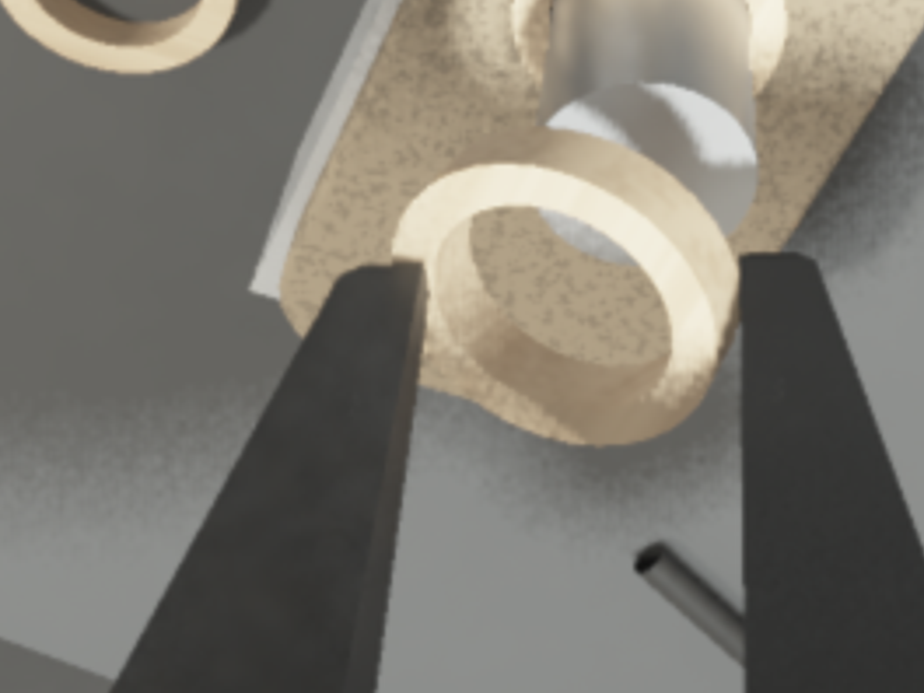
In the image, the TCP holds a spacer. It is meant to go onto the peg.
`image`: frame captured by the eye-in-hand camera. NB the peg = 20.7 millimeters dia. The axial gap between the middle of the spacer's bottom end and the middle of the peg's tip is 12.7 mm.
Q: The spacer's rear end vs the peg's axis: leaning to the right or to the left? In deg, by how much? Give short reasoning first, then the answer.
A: Leading end at (583, 268)
10 mm back along its center line: (531, 340)
If it were straight, that would be at (577, 345)
The difference has a component of 46.0 px to the left
At about 12.75 px/mm, that's 46.0 / 12.75 = 3.6 mm
Its rear end leans asin(3.6 / 10) = 21° that way, so its leading end points to the right
=> 21 degrees left
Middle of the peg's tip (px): (644, 177)
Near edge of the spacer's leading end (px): (589, 131)
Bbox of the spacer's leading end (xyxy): [429, 124, 742, 398]
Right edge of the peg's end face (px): (756, 183)
